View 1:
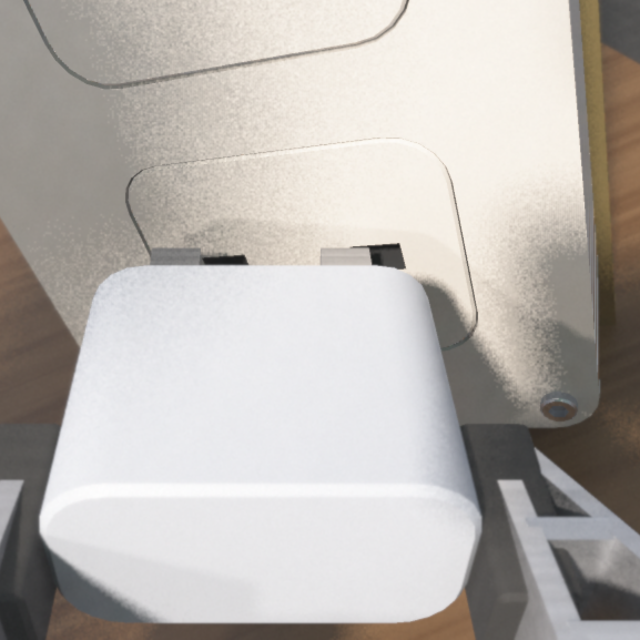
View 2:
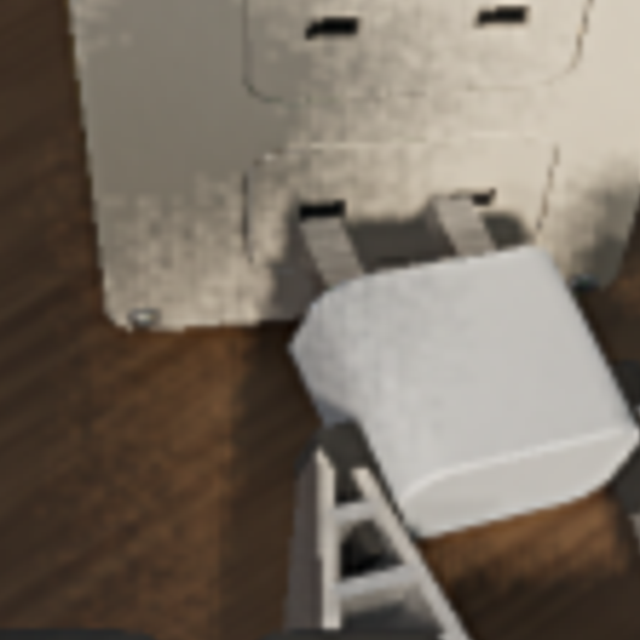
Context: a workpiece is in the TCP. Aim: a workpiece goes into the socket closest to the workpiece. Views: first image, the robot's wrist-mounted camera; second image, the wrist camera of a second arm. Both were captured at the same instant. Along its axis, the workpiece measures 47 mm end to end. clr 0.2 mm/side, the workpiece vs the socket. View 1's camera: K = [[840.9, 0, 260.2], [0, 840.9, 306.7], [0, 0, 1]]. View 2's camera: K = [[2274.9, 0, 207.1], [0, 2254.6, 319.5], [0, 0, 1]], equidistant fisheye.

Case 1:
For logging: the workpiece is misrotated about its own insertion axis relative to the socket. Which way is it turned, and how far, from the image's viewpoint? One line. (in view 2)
clockwise 17 degrees
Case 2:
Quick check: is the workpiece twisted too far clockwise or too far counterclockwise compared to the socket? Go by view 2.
clockwise
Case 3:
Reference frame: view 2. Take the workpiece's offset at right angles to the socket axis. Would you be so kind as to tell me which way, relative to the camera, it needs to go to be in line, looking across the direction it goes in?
Away from the camera
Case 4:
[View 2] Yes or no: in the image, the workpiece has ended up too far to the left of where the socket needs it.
Yes
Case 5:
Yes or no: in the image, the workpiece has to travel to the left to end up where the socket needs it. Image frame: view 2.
No
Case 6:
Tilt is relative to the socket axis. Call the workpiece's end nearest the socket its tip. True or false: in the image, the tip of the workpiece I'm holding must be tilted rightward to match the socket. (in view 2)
True
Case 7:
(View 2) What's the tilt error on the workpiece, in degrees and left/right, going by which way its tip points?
16° left
